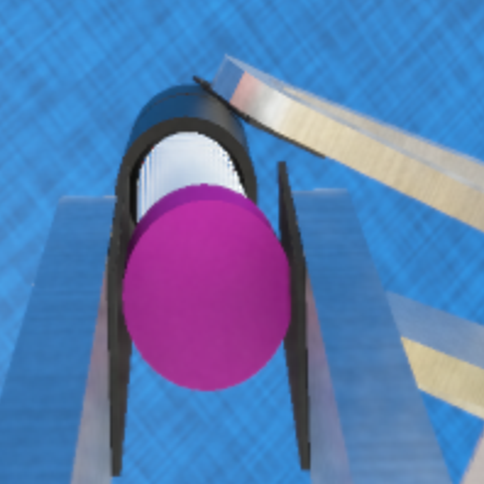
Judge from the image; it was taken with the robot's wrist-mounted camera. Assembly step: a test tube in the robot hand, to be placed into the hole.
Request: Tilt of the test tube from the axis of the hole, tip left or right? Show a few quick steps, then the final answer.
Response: Tip at (187, 183)
30 mm back along its center line: (202, 262)
If it were straight, that would be at (184, 266)
The difference has a component of 17.9 px right
At about 12.38 px/mm, that's 17.9 / 12.38 = 1.4 mm
Its rear end leans asin(1.4 / 30) = 3° that way, so its tip points left
Final answer: Left
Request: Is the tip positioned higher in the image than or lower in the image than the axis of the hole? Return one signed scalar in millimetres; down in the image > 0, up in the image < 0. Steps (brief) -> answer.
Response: Tip at (187, 183), hole at (186, 193)
Gap along the axis ≈ 9.6 mm
Pushed straight in, it lands at (187, 165)
Its miss has a component of 28.2 px up in the image
Scale that way ≈ 9.41 px/mm
Offset = 28.2 / 9.41 = 3.0 mm
Final answer: -3.0
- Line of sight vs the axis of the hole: 12 deg
